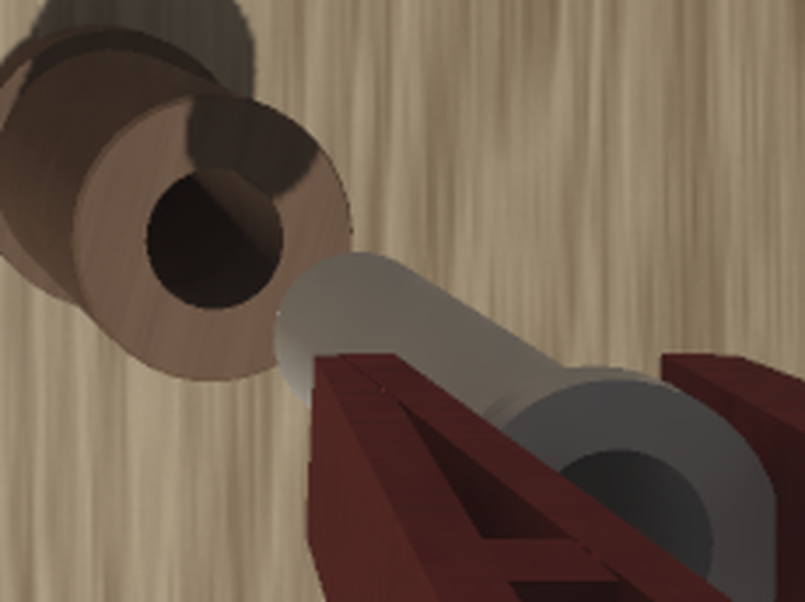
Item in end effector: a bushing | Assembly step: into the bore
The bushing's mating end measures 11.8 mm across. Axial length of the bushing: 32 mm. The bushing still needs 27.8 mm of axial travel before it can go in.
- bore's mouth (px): (214, 239)
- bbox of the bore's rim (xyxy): [146, 168, 283, 309]
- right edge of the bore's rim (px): (283, 237)
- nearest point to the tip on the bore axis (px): (370, 344)
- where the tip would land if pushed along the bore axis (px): (206, 234)
